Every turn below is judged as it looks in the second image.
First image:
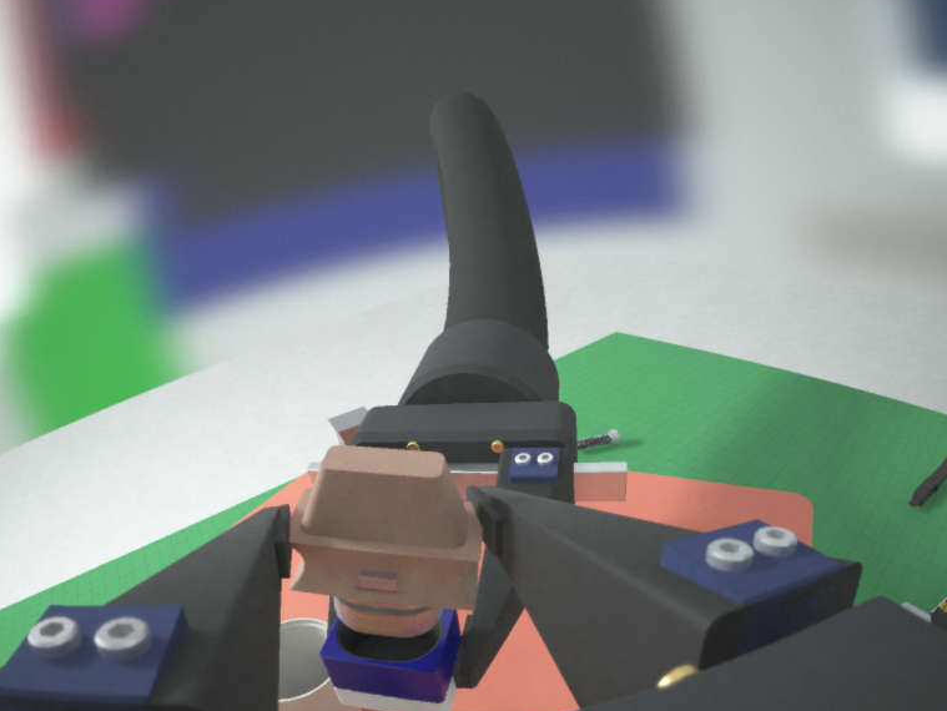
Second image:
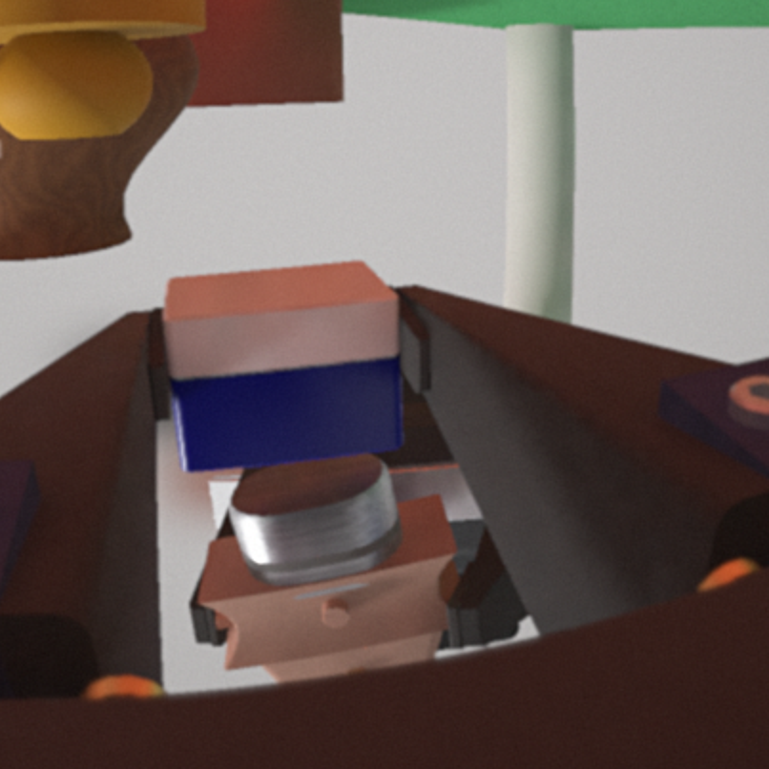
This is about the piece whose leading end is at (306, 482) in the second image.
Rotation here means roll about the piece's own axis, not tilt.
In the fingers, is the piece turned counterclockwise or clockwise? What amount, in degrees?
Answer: 18° counterclockwise
